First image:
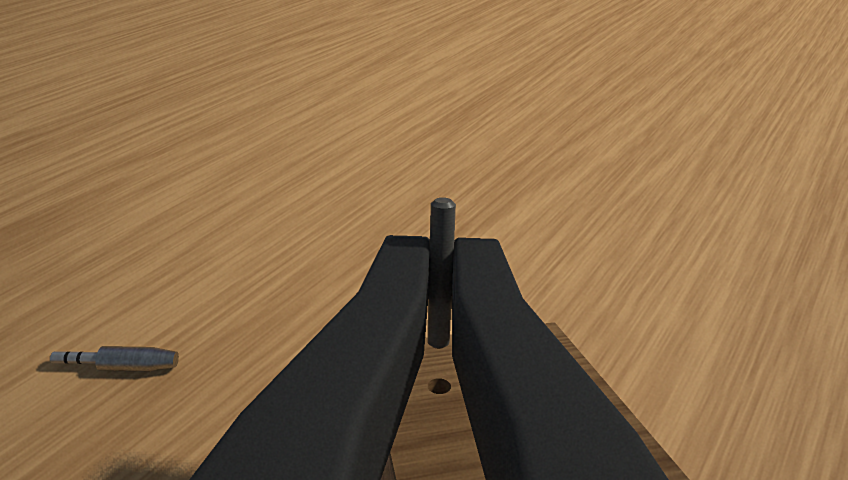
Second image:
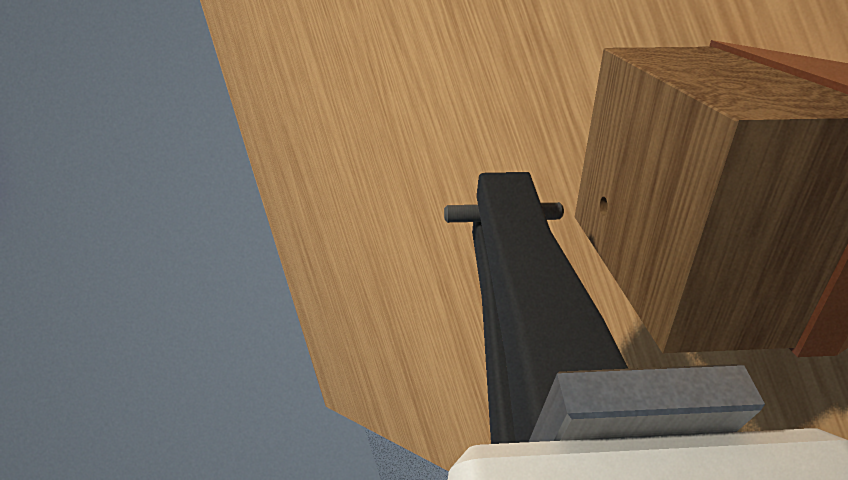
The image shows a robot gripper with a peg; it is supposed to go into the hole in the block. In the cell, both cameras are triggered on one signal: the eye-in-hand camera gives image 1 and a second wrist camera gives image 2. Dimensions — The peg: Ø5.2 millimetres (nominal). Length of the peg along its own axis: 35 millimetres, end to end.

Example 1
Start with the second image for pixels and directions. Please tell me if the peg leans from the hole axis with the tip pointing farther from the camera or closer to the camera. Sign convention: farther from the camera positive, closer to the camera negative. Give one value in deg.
0
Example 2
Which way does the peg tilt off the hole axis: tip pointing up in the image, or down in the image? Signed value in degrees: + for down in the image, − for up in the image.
0
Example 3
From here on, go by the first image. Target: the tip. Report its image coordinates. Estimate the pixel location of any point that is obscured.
(438, 344)
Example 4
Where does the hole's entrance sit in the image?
(439, 386)
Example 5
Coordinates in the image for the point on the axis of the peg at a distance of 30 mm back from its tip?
(442, 222)
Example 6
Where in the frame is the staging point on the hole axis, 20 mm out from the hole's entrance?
(441, 314)
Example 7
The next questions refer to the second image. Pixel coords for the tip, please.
(562, 210)
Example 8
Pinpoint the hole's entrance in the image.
(603, 206)
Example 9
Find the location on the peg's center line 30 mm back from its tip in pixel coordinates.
(460, 213)
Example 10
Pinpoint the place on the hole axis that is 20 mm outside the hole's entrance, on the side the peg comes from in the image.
(537, 207)
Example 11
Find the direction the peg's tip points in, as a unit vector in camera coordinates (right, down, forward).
[1.00, -0.03, 0.05]
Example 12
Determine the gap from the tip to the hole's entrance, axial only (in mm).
12.6 mm
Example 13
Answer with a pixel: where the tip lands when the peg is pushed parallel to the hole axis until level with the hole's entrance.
(604, 209)
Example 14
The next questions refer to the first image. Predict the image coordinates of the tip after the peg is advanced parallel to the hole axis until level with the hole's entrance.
(436, 388)
